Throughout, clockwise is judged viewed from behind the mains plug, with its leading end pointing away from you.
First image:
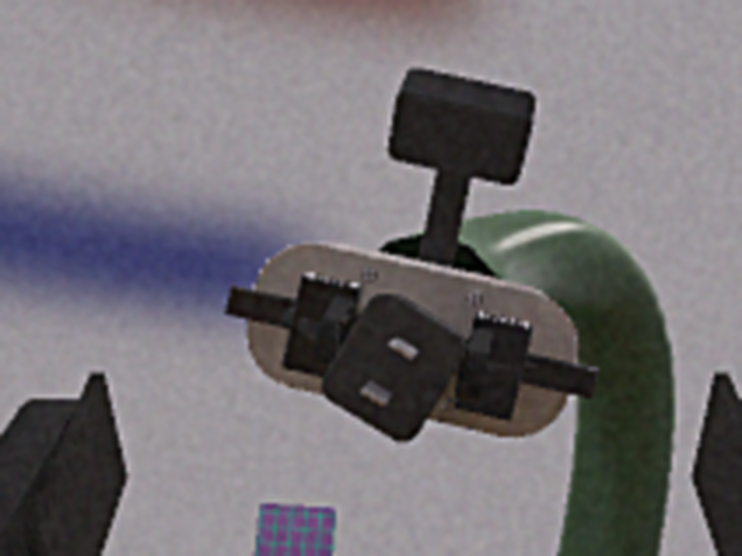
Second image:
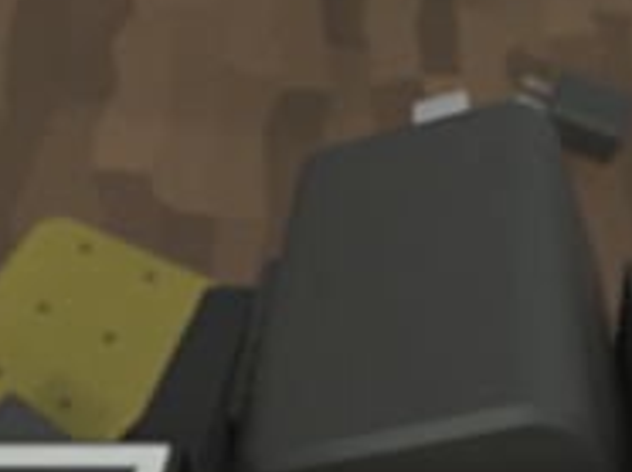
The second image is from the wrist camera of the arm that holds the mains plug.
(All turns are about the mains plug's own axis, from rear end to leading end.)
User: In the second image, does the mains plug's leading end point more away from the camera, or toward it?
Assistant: Away
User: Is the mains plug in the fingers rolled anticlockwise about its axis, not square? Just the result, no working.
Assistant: Yes
